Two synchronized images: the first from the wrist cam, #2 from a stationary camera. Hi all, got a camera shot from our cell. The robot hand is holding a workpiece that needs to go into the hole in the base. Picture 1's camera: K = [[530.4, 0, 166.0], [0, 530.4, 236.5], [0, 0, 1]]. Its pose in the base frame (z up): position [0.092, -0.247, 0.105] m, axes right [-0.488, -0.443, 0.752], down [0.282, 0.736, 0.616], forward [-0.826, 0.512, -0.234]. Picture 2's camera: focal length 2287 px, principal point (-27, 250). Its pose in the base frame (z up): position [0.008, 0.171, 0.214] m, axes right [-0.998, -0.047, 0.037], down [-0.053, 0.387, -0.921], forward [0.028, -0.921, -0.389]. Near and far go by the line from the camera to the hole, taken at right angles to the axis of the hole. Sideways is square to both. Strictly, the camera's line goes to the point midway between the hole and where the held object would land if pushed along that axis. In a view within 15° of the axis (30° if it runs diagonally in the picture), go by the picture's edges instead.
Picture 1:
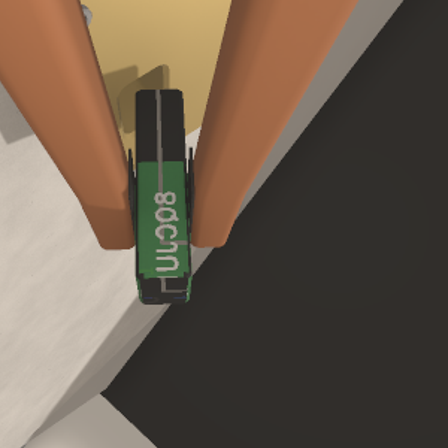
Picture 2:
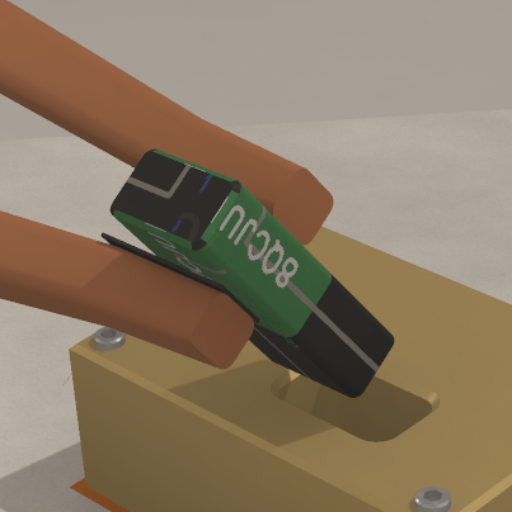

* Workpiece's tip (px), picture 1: (159, 113)
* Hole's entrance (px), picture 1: (144, 104)
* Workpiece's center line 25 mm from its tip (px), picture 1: (161, 188)
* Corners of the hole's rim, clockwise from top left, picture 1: (119, 92), (165, 64), (166, 114), (126, 139)
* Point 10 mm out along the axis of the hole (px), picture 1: (164, 127)
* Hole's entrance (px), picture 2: (353, 394)
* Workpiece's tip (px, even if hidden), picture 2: (333, 350)
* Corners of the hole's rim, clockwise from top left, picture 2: (269, 388), (330, 349), (440, 400), (379, 442)
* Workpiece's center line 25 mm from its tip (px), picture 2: (262, 282)
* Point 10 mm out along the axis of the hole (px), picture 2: (351, 347)
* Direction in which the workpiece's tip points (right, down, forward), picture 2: [0.58, 0.48, 0.66]
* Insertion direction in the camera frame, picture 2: [0.13, 0.85, 0.51]
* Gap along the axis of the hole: 8 mm
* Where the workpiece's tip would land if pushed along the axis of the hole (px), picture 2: (335, 385)
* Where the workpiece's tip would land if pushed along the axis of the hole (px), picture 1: (144, 95)
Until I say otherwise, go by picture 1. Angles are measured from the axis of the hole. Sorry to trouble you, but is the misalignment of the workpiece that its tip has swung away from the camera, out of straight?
Yes
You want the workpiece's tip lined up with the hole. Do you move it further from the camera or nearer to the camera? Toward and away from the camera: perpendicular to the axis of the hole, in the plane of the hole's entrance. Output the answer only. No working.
Further
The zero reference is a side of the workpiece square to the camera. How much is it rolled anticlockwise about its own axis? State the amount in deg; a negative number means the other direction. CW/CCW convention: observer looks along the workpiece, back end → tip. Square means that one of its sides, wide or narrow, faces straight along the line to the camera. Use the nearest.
0
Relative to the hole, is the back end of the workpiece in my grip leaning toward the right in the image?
No
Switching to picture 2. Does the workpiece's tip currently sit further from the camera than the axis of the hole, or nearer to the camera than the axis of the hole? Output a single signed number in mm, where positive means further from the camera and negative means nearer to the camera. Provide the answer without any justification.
+3
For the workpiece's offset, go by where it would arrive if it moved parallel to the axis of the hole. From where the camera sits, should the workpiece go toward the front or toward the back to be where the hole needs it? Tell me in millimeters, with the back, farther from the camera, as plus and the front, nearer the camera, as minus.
-3 mm
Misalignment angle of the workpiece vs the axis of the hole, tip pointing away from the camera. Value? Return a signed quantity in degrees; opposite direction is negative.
+24
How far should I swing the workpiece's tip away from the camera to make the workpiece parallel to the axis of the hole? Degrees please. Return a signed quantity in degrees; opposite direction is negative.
-24
